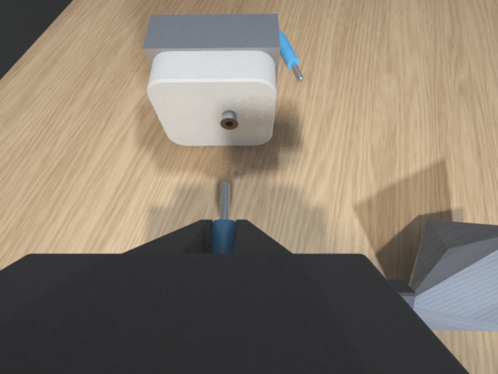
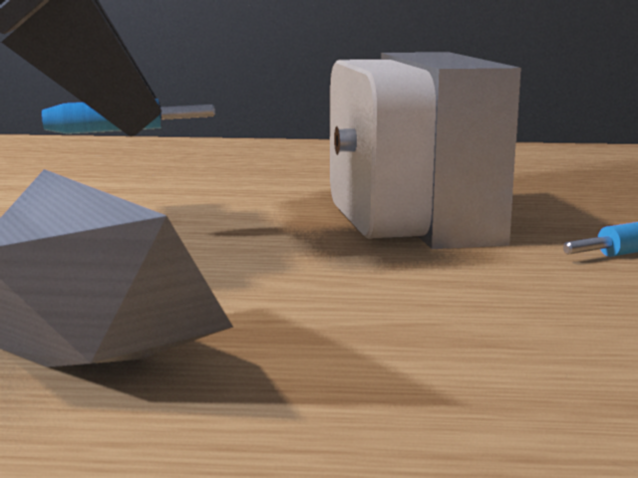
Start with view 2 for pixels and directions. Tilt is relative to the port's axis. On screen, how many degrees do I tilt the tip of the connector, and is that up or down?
2.0°, down
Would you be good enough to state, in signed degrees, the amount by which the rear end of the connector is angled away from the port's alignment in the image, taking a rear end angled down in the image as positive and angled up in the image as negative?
+2.0°
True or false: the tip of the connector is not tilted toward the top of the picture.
False
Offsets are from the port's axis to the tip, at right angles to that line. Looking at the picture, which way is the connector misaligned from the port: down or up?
Up
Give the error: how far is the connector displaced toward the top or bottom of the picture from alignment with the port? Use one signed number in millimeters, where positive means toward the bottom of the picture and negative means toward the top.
-11 mm
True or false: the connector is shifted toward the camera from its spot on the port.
True
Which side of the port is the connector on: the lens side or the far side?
the lens side
